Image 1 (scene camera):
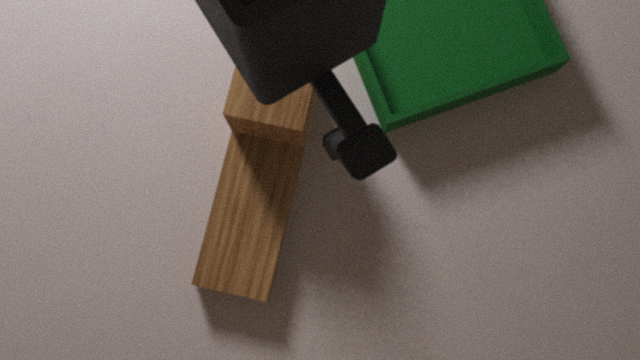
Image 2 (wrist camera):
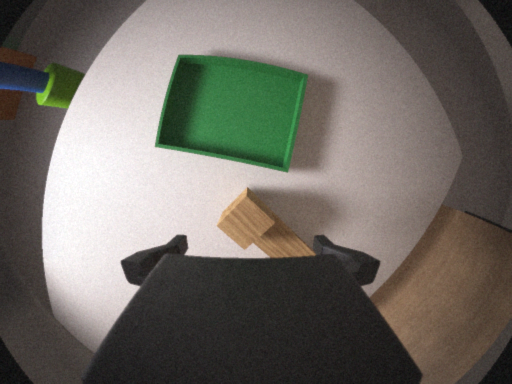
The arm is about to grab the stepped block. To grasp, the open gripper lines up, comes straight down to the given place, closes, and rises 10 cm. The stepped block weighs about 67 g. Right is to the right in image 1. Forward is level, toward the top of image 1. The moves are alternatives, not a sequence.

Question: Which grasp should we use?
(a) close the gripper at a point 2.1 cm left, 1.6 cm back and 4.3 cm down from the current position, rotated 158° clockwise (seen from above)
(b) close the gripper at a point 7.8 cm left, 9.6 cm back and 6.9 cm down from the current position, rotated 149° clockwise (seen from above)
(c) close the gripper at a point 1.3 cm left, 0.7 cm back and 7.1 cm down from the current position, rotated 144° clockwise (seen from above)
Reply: (c)

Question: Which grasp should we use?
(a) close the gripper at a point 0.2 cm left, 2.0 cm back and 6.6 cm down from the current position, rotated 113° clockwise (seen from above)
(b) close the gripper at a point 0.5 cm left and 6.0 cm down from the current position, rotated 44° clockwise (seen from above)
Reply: (b)

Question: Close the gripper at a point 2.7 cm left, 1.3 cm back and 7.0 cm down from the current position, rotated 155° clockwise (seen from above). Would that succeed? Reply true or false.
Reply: false
